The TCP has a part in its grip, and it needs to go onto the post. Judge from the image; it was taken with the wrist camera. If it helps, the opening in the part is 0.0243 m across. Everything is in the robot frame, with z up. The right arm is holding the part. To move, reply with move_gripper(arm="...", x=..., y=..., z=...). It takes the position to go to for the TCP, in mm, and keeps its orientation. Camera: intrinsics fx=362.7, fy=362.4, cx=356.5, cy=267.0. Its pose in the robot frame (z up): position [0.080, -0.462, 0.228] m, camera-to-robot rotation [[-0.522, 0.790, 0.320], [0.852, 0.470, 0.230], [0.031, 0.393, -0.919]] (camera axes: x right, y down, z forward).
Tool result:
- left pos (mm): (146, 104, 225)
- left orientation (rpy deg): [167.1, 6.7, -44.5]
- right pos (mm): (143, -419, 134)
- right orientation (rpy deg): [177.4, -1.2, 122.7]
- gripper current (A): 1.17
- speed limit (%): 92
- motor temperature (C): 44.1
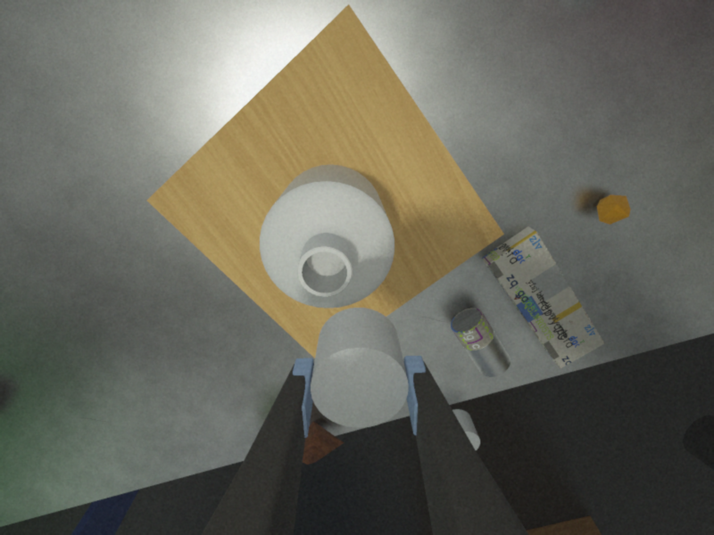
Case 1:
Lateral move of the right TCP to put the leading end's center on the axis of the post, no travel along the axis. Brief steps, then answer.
Now at (143, -419, 134)
Move by (-3, -18, 0)
x: 143 - 3 = 140
y: -419 - 18 = -437
z: 134 + 0 = 134
Answer: move_gripper(arm="right", x=140, y=-437, z=134)

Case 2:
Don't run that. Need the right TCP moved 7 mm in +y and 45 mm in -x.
move_gripper(arm="right", x=98, y=-412, z=134)
